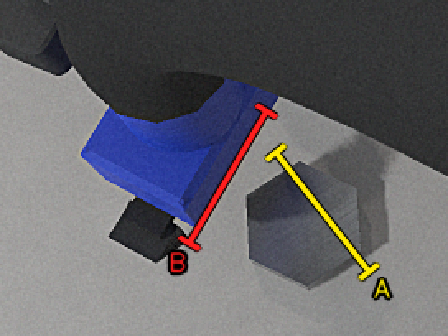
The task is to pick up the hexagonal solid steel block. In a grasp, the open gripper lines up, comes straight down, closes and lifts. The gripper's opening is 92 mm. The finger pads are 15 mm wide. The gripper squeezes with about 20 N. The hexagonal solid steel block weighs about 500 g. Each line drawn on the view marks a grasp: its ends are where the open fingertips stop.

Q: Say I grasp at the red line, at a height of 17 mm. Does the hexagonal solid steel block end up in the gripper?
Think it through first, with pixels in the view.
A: Open fingertips: (189, 243) and (266, 111)
Way in: clear.
Between the pads: nothing. They close 8 mm to the side of it.
Answer: No
